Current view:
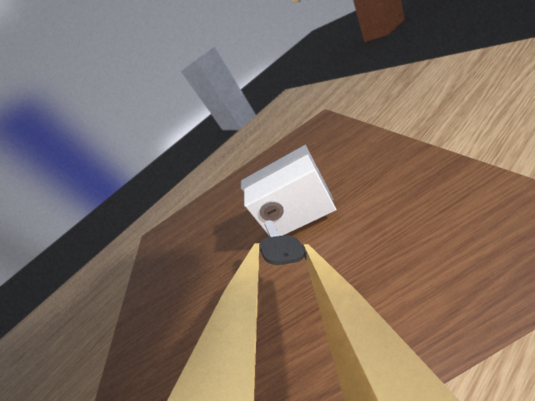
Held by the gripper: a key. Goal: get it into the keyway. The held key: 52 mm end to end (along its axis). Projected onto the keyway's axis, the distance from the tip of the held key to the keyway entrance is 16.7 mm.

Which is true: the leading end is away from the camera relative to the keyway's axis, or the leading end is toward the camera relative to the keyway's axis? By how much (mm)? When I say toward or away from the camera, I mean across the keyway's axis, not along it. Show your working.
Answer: Leading end at (268,221), keyway at (271,211)
Gap along the axis ≈ 16.7 mm
Pushed straight in, it lands at (266,209)
Its miss has a component of 3.5 px toward the camera
Scale that way ≈ 0.9 px/mm
Offset = 3.5 / 0.9 = 3.9 mm
Answer: Toward, 3.9 mm
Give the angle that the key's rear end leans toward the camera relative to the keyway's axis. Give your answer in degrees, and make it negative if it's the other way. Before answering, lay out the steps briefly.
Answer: Leading end at (268,221)
50 mm back along its center line: (286,259)
If it were straight, that would be at (275,271)
The difference has a component of 8.5 px toward the camera
At about 1.02 px/mm, that's 8.5 / 1.02 = 8.3 mm
Its rear end leans asin(8.3 / 50) = 10° that way, so its leading end points away from the camera
Answer: 10
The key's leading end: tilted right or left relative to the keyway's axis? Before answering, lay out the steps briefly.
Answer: Leading end at (268,221)
50 mm back along its center line: (286,259)
If it were straight, that would be at (275,271)
The difference has a component of 13.4 px right
At about 1.57 px/mm, that's 13.4 / 1.57 = 8.5 mm
Its rear end leans asin(8.5 / 50) = 10° that way, so its leading end points left
Answer: Left
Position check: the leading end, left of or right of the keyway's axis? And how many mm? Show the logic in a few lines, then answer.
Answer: Leading end at (268,221), keyway at (271,211)
Gap along the axis ≈ 16.7 mm
Pushed straight in, it lands at (266,209)
Its miss has a component of 4.4 px left
Scale that way ≈ 1.15 px/mm
Offset = 4.4 / 1.15 = 3.8 mm
Answer: Left, 3.8 mm
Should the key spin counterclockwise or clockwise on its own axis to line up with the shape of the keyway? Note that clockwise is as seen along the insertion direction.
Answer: Counterclockwise
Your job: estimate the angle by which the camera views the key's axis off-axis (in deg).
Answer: 32°
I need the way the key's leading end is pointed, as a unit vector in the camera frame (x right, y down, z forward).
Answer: [-0.23, -0.40, 0.89]
